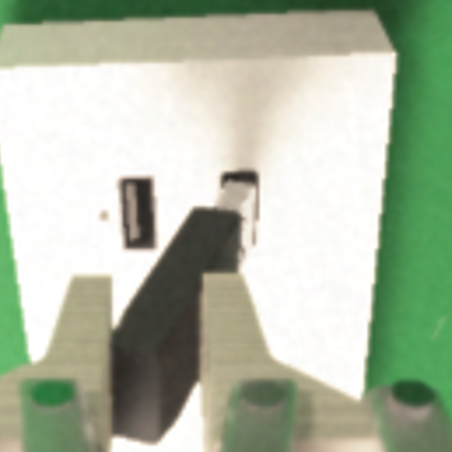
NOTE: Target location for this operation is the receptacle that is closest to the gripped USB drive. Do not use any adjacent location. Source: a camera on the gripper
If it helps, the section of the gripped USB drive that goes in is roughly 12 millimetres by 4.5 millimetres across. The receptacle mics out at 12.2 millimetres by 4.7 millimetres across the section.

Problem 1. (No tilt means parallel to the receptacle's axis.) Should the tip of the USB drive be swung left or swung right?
It should be swung left.

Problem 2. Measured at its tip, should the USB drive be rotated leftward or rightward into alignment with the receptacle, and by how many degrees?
Leftward, 19.6°

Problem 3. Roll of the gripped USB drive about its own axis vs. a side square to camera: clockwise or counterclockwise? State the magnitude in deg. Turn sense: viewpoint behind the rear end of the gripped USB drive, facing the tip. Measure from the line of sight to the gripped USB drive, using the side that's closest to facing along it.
Counterclockwise, 23.8°
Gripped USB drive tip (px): (239, 217)
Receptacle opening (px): (238, 210)
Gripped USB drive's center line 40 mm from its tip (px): (148, 372)
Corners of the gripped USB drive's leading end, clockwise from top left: (227, 179), (256, 184), (251, 254), (223, 248)
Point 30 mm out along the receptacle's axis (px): (253, 325)
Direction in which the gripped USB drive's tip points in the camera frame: [0.34, -0.57, 0.75]
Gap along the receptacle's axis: 2.2 mm
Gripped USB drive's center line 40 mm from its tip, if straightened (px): (260, 384)
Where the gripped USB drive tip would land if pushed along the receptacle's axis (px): (238, 210)
